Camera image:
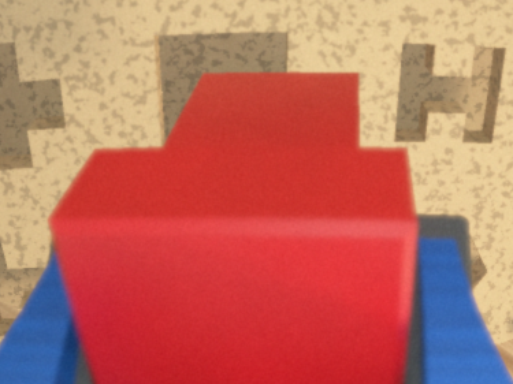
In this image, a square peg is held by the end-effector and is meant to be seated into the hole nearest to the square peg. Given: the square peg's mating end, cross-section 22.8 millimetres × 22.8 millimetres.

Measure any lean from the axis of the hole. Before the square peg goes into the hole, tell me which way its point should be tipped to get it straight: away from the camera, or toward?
Away
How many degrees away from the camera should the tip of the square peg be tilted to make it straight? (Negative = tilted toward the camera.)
1.8°
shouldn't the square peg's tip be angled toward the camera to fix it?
no
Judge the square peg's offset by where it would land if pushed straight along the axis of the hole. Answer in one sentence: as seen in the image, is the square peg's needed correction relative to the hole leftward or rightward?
Its needed correction is leftward.
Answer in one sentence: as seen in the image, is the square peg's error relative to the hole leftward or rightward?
Its error is rightward.
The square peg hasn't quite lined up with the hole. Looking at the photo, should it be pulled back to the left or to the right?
It should be pulled back to the left.
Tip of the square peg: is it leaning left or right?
Right.
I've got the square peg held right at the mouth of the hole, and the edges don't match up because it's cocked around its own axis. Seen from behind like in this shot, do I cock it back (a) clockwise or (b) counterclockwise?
a
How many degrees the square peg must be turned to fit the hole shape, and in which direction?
2.3° clockwise
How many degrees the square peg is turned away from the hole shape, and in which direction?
2.3° counterclockwise
